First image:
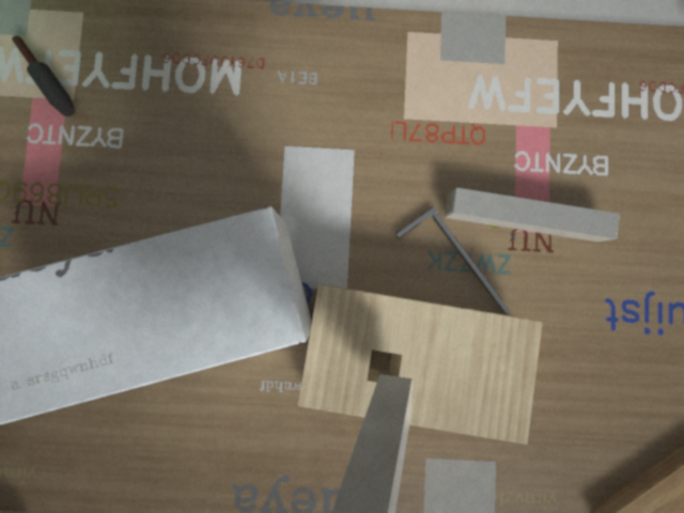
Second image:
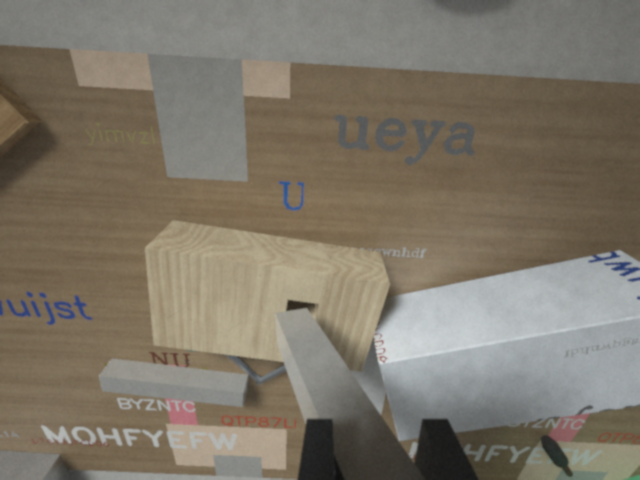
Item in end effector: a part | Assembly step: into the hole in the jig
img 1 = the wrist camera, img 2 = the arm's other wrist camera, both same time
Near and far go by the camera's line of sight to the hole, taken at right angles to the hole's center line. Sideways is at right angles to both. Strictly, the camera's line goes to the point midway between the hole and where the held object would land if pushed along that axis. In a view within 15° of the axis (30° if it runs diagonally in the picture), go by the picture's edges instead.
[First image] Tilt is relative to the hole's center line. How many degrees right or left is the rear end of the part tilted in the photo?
23° left.
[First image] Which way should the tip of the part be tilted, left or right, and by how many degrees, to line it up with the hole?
Left, 23 degrees
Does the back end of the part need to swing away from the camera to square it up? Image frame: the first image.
No
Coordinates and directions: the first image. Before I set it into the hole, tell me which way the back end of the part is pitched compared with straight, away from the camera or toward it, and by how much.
Away from the camera by 7°
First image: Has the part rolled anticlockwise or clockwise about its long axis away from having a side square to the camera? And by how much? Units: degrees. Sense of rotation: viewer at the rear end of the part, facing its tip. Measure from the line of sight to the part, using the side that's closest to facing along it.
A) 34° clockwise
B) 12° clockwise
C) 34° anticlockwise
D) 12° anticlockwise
D
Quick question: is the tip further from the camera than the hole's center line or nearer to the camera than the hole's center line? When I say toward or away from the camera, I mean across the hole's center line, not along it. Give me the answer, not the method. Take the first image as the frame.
further
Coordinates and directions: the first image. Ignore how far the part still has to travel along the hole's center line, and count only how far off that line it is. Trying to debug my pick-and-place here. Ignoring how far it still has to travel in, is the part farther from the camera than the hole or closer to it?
Farther
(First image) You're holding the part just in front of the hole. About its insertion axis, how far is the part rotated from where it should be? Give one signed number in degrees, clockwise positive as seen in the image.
-10°
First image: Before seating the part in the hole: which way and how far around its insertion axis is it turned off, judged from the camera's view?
counterclockwise 10°
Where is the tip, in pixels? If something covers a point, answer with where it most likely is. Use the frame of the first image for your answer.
(396, 389)
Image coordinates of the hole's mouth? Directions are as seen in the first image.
(384, 367)
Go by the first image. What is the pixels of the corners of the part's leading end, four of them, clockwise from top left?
(382, 375), (410, 378), (410, 404), (382, 400)
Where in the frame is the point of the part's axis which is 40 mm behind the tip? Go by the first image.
(371, 489)
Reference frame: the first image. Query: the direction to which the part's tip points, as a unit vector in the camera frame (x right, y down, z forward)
[0.29, -0.22, 0.93]
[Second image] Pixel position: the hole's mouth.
(301, 313)
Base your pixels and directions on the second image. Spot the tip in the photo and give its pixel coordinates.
(291, 324)
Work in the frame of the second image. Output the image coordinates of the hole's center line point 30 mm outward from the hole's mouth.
(294, 380)
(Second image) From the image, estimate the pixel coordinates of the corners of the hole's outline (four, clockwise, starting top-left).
(287, 299), (318, 303), (313, 327), (284, 323)
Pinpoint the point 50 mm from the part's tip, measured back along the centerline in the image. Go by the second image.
(344, 429)
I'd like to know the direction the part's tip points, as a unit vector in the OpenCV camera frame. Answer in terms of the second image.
[-0.29, -0.16, 0.94]
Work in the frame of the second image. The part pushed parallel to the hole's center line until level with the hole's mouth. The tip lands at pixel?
(294, 304)
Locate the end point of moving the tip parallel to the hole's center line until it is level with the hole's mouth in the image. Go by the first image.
(391, 380)
